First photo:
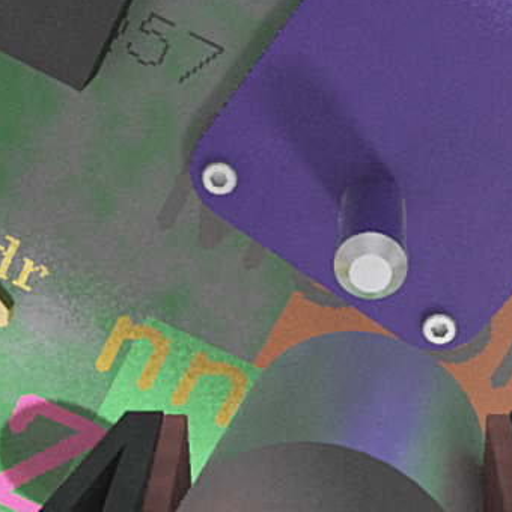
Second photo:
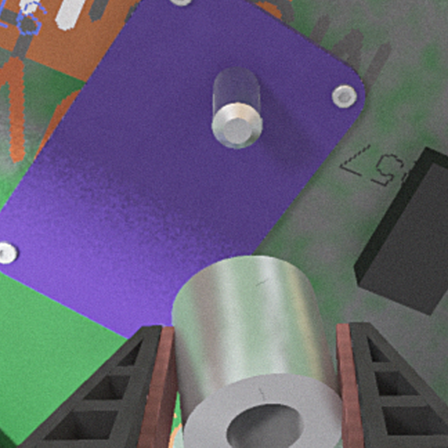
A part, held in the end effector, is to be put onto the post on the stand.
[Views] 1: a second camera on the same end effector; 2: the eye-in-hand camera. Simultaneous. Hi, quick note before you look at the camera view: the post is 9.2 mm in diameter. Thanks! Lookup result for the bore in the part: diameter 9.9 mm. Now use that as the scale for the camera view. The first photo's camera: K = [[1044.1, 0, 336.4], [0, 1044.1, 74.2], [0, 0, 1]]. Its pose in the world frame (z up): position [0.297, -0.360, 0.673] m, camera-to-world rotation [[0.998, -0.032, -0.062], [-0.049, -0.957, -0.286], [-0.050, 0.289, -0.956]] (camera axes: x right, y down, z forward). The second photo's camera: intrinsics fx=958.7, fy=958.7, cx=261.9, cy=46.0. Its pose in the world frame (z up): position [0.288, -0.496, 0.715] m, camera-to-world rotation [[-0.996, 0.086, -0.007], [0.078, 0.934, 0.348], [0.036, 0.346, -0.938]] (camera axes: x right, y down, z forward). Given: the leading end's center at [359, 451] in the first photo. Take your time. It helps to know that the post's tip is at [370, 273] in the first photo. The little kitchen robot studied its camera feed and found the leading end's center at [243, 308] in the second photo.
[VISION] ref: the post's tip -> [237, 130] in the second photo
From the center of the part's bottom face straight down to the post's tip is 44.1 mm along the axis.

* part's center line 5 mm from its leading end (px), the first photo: [350, 480]
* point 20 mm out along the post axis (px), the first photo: [366, 362]
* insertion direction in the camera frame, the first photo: [0.05, -0.29, 0.96]
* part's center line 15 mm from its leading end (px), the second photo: [259, 394]
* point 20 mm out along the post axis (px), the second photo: [238, 183]
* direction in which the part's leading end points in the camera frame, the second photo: [-0.15, -0.51, 0.85]
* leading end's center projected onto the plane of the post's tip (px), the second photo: [239, 164]
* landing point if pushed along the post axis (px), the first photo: [369, 222]
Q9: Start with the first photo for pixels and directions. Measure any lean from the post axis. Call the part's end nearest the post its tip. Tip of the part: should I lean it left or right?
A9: Left.
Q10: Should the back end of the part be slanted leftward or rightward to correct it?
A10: It should be slanted rightward.
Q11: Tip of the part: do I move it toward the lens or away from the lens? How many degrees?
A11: Toward the lens, 11°
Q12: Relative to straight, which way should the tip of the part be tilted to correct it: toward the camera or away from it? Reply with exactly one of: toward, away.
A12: toward
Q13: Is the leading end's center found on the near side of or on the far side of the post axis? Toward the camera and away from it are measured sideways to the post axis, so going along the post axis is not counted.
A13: near side
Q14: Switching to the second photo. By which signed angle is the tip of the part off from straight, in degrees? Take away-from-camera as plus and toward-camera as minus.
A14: -11°
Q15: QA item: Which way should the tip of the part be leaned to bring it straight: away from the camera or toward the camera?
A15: The tip should be leaned 11° away from the camera.
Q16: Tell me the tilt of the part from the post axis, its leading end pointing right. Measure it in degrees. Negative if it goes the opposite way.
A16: -6
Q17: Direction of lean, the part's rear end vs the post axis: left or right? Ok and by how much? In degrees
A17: 6° right
